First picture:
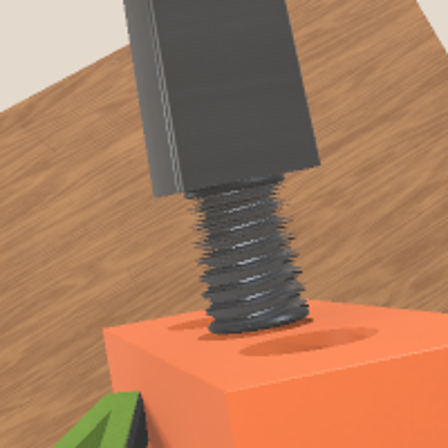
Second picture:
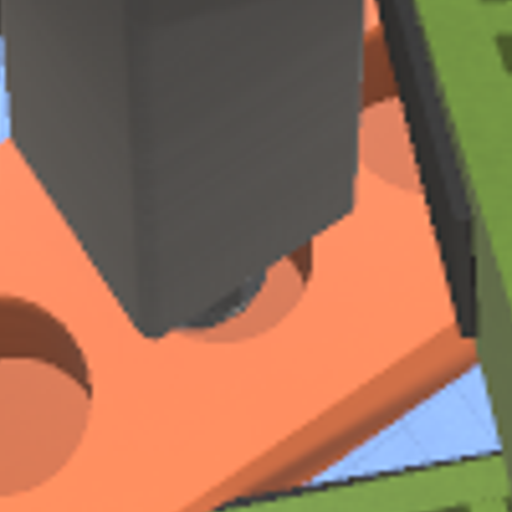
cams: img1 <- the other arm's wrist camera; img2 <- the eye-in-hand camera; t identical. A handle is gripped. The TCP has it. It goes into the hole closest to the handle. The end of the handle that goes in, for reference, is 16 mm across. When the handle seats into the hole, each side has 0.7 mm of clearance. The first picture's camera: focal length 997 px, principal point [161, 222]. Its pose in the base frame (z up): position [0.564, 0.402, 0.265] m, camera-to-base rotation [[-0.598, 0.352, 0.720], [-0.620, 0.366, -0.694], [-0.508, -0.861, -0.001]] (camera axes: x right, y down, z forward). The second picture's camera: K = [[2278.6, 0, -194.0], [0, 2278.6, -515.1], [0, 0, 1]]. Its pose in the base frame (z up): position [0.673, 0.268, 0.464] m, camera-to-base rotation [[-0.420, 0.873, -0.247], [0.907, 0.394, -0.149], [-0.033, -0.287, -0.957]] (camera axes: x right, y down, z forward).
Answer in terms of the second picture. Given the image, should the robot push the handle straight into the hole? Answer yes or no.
No. Move the handle 3.0 mm right. Then slide it straight in.
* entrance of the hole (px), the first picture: [255, 329]
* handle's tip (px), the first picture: [259, 323]
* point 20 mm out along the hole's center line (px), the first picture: [231, 195]
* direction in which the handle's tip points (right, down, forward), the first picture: [0.18, 0.98, 0.02]
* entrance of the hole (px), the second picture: [215, 245]
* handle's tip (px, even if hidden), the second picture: [181, 246]
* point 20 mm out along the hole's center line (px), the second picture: [209, 170]
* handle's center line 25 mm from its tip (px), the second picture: [179, 151]
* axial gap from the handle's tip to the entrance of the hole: 0.4 mm
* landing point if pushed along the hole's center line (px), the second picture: [182, 247]
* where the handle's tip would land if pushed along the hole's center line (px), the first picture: [259, 326]
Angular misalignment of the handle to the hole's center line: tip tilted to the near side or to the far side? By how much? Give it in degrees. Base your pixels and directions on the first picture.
1.7° to the far side
